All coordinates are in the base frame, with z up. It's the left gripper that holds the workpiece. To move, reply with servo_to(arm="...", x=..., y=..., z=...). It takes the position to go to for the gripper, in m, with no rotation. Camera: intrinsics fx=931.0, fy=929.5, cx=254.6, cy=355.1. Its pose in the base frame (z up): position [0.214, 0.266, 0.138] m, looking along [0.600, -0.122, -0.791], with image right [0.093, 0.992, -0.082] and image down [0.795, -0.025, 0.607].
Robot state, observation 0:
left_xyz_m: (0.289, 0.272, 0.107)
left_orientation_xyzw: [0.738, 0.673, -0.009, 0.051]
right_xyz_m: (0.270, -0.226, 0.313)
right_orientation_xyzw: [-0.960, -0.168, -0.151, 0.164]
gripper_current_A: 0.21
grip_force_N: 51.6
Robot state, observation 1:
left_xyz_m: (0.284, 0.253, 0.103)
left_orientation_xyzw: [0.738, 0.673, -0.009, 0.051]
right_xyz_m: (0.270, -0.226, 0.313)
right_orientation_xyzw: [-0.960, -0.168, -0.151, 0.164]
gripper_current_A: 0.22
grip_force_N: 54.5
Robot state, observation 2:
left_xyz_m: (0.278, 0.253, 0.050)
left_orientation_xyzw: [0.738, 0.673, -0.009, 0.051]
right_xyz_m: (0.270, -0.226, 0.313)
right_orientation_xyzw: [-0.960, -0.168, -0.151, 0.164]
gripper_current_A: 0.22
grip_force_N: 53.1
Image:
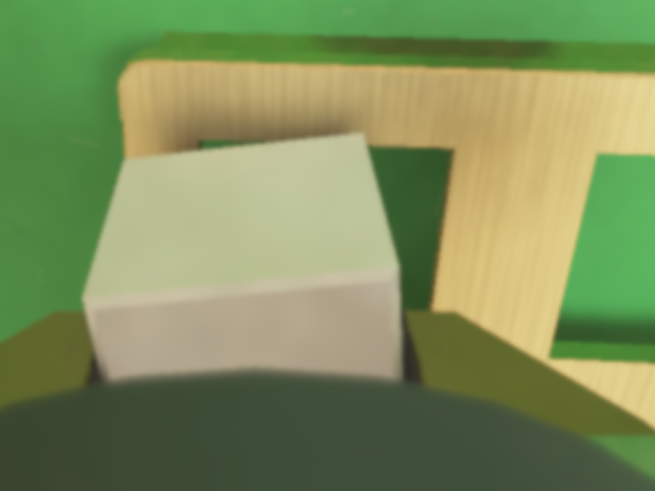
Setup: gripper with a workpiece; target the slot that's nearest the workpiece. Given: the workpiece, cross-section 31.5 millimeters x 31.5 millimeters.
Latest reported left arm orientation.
[0.738, 0.673, -0.009, 0.051]

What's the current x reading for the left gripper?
0.278 m

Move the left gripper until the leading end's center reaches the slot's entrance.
servo_to(arm="left", x=0.283, y=0.262, z=0.043)
